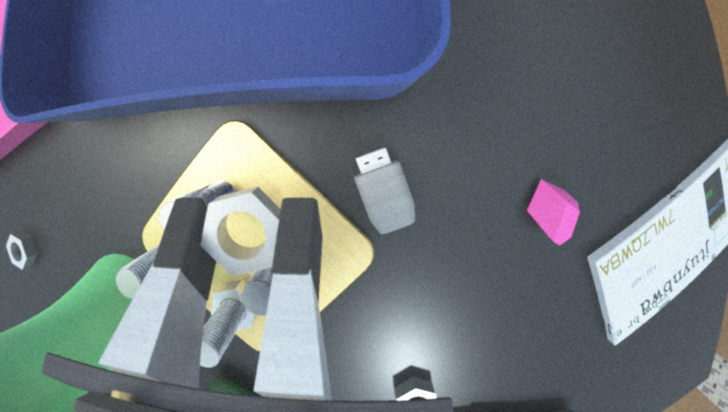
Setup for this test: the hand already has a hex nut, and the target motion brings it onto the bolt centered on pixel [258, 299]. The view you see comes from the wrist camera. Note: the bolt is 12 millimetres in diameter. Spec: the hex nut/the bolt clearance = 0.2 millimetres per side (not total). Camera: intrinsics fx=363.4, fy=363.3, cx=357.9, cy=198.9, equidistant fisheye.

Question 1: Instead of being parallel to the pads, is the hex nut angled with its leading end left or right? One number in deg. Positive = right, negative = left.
-6.0

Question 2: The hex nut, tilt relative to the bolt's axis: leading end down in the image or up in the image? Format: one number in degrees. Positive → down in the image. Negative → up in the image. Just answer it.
0.0

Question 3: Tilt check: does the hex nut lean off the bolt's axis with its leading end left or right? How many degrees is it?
Left, 6.0°

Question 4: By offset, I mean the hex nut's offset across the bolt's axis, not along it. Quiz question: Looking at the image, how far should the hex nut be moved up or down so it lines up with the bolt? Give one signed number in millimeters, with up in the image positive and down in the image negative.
-26.0 mm

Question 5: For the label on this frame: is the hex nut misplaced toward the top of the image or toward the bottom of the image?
Top

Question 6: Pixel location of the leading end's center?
(248, 225)

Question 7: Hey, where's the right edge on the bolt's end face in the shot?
(276, 300)

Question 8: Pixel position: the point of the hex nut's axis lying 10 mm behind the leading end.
(241, 235)

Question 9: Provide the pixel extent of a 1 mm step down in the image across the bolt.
2.9

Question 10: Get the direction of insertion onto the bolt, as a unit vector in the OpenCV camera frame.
[0.00, -0.19, 0.98]

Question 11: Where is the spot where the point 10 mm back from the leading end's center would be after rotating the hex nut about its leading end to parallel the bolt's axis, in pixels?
(237, 235)

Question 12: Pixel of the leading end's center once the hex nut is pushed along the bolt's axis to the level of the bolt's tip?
(255, 218)
